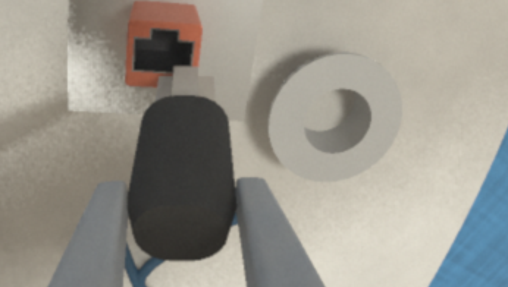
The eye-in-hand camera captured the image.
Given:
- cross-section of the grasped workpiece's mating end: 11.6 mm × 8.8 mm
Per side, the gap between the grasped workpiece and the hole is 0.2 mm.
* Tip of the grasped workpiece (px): x=186, y=89
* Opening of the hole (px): x=163, y=56
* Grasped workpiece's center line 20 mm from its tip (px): x=184, y=140
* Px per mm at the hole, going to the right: 4.8
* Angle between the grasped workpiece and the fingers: 2.7°
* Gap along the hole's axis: 0.1 cm
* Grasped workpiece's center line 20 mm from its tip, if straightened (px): x=191, y=131
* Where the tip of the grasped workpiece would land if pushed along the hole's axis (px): x=186, y=87

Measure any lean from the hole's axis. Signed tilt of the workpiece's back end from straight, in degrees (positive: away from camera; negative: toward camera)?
+5.3°

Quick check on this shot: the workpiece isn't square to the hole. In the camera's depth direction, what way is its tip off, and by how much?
Toward the camera, 5.3°

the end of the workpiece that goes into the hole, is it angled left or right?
right

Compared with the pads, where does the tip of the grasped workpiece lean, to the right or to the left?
Right

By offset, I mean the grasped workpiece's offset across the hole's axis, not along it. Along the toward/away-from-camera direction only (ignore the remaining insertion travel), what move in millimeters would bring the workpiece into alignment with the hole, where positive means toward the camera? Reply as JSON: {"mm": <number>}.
{"mm": 8}

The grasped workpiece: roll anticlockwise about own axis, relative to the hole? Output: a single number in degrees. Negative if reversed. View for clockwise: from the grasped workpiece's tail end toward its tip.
6.5

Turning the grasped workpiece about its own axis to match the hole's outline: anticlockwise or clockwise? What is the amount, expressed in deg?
Clockwise, 6.5°
